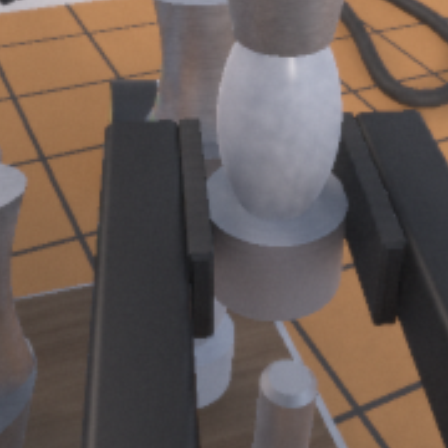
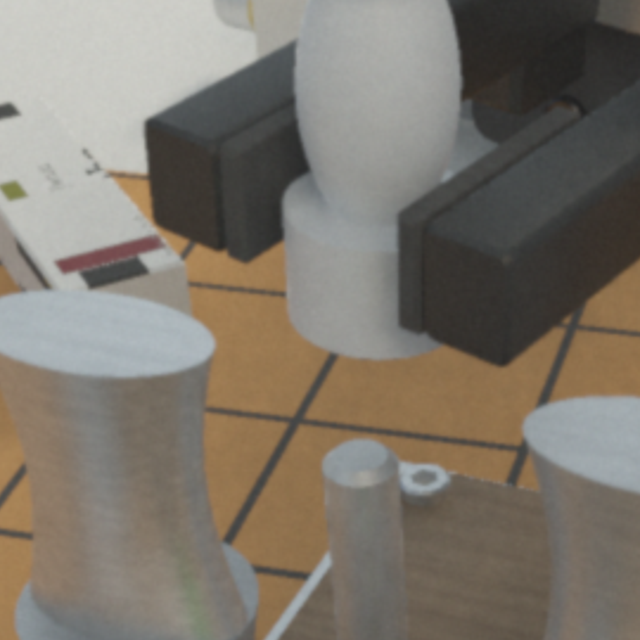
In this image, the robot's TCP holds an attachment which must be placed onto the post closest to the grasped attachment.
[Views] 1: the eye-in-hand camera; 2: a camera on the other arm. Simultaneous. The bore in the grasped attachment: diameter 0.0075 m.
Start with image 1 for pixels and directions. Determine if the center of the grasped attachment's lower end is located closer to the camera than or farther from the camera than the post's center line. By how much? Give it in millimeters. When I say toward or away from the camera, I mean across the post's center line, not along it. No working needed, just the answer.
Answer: closer, 0.6 mm
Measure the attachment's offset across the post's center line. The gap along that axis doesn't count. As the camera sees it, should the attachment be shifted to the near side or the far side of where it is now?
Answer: the far side
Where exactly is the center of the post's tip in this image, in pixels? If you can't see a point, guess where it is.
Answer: (289, 377)
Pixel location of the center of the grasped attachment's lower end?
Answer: (271, 270)
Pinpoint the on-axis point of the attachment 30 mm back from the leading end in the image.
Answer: (282, 40)
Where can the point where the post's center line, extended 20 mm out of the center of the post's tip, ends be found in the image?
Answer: (306, 251)
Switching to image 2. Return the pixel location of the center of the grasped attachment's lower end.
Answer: (380, 310)
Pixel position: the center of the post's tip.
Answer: (359, 455)
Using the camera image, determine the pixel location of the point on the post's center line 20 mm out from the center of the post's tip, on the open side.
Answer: (346, 267)
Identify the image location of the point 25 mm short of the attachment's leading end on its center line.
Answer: (377, 37)
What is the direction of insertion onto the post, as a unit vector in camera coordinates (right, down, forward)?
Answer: [0.03, 0.79, 0.62]
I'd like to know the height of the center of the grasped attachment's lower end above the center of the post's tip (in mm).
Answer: 17.1 mm
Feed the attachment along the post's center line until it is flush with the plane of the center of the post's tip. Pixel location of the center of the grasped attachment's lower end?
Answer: (390, 469)
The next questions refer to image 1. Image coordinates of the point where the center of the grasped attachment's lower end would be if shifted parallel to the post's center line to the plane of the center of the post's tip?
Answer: (259, 376)
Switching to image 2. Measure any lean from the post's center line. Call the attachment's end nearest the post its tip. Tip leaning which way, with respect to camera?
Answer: Away from the camera.
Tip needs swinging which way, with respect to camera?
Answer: Toward the camera.
